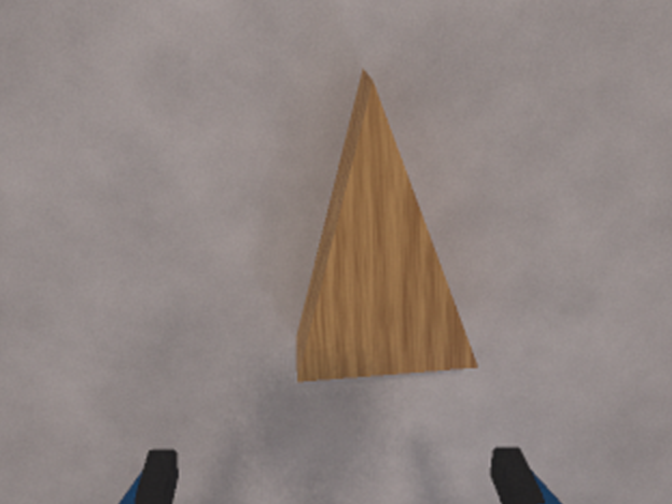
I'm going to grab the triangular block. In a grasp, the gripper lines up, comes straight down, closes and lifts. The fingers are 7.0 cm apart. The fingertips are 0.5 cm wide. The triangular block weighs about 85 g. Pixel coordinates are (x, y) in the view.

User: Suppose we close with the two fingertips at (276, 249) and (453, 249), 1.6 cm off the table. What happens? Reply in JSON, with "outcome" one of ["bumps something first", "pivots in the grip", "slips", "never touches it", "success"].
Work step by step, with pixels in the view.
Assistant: Way in: clear.
The fingers overlap it by 1.9 cm from their tips.
Width at the pads: 4.4 cm
Once gripped, the pads press on it about 15° from head-on.
Weight: about 85 g
Center of mass: (377, 267), 0.7 cm horizontally from the middle of where it's gripped
The pads can hold that.
Answer: {"outcome": "success"}
